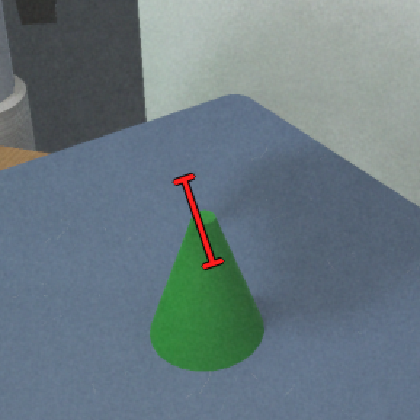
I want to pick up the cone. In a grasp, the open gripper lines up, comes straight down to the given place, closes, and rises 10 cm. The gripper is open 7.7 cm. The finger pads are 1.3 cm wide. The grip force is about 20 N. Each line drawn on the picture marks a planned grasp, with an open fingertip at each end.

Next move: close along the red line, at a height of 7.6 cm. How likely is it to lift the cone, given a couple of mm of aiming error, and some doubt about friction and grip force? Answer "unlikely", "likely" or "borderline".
likely
